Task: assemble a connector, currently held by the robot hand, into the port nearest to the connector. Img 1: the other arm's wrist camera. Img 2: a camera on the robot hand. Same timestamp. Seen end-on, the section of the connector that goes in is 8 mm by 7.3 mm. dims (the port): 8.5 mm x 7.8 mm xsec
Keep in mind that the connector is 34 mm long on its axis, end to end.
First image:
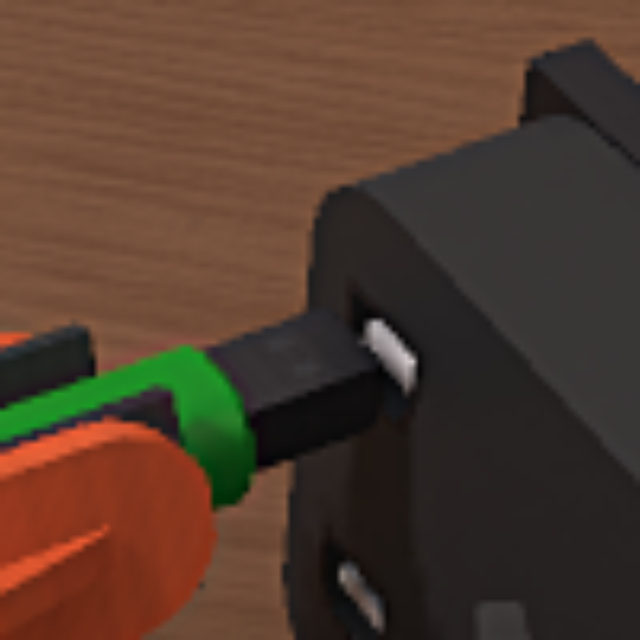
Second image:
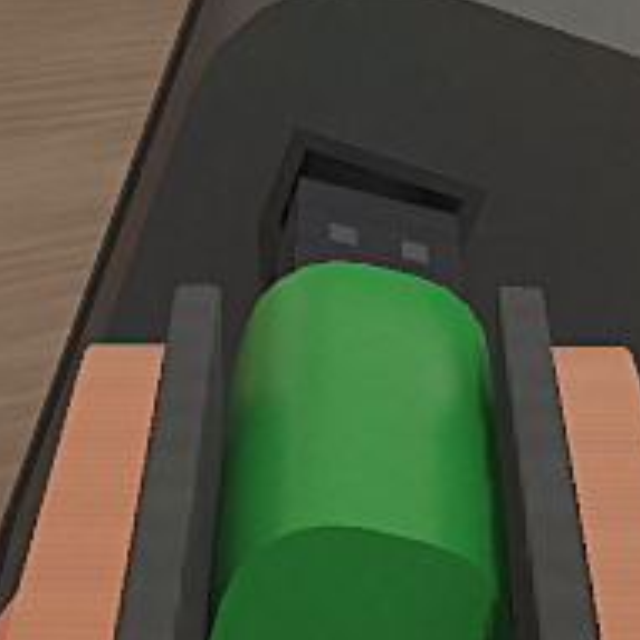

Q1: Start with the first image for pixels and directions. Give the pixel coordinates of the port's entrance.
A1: [380, 362]
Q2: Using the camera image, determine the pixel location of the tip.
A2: [356, 370]
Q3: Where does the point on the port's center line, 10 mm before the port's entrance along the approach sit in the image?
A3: [265, 404]
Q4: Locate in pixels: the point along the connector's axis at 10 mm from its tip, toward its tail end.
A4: [241, 413]
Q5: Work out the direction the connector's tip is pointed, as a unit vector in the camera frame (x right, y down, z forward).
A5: [0.87, -0.29, 0.40]
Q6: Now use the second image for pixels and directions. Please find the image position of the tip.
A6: [359, 257]
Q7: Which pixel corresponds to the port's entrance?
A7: [359, 240]
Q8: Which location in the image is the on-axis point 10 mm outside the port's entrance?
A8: [359, 332]
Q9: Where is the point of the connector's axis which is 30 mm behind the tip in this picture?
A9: [357, 605]
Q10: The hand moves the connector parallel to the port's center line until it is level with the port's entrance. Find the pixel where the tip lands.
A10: [359, 239]
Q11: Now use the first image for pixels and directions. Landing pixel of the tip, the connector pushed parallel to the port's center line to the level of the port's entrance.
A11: [380, 361]
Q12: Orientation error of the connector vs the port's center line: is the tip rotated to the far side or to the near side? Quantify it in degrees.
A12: 0°
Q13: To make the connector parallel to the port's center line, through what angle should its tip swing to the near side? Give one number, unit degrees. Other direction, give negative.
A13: 0
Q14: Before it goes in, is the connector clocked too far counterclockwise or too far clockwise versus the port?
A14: counterclockwise
